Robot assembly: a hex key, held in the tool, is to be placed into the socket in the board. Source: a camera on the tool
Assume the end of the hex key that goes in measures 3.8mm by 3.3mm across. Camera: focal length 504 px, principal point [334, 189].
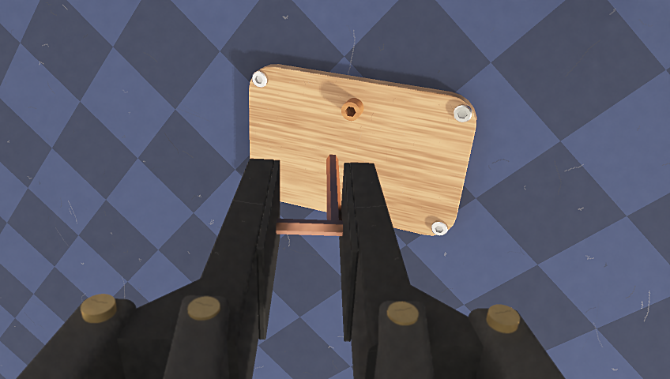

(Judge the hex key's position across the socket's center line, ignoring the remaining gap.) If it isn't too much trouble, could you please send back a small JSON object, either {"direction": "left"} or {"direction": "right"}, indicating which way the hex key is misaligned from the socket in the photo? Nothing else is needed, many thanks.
{"direction": "right"}
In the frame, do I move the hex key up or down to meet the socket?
up
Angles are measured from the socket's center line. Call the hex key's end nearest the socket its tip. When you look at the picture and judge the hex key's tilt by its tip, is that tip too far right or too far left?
The tip is too far left.
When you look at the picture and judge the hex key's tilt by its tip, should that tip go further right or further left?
The tip should go further right.
